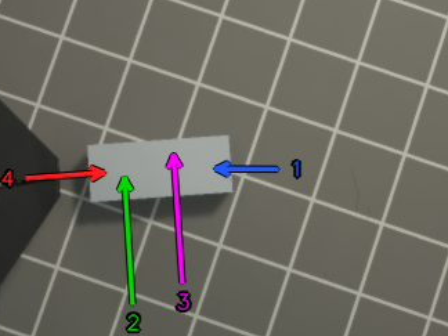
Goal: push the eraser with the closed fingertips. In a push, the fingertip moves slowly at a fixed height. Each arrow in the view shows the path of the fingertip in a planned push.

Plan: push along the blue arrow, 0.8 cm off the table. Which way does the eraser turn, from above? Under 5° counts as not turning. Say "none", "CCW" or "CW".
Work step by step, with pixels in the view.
The push goes from [276, 169] to [216, 168].
In the view, it goes mostly left.
The center of mass is at [161, 168].
The push's line passes through the center of mass.
Pushing left, through the center of mass, slides it with almost no turn.
Answer: none
